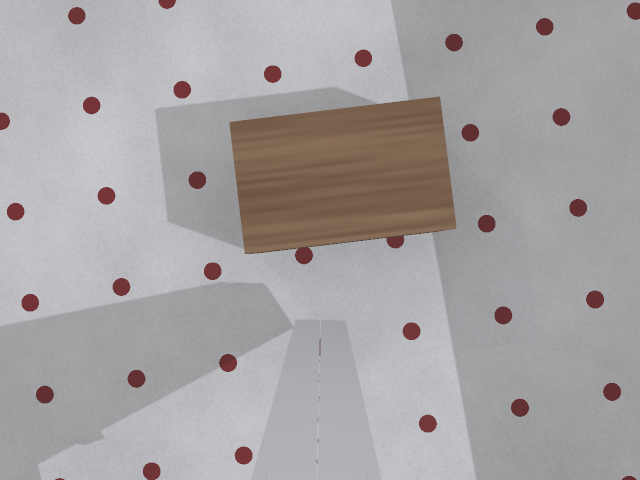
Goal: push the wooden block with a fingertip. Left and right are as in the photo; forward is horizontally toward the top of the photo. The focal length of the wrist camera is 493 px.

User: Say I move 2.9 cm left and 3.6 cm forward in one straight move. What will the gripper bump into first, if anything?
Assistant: The wooden block

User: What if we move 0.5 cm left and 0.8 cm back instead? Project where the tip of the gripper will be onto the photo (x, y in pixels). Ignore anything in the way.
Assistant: (299, 363)

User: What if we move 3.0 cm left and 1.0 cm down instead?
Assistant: (209, 326)
